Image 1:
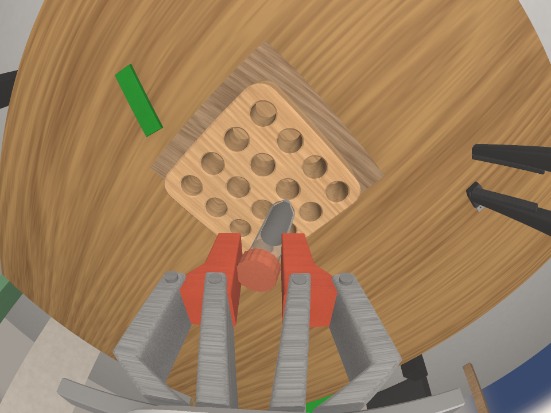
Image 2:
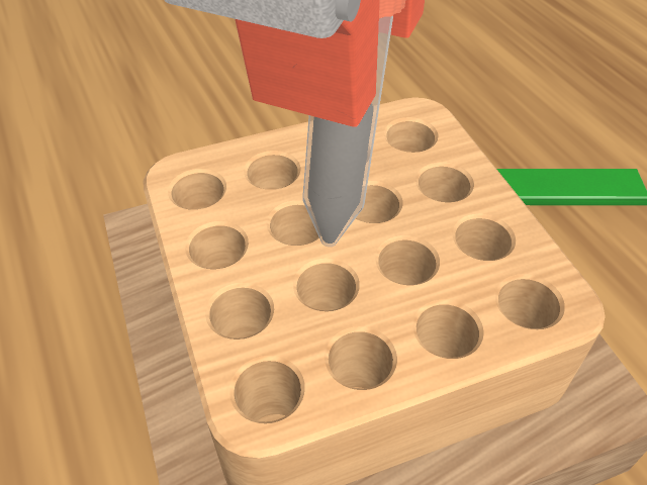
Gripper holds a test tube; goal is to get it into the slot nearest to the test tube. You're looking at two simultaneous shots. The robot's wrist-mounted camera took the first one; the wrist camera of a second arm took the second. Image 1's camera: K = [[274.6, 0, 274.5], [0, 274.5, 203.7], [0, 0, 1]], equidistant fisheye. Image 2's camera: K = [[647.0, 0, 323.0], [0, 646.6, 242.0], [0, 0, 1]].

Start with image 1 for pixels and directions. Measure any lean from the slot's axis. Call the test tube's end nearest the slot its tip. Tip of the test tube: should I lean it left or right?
Left.
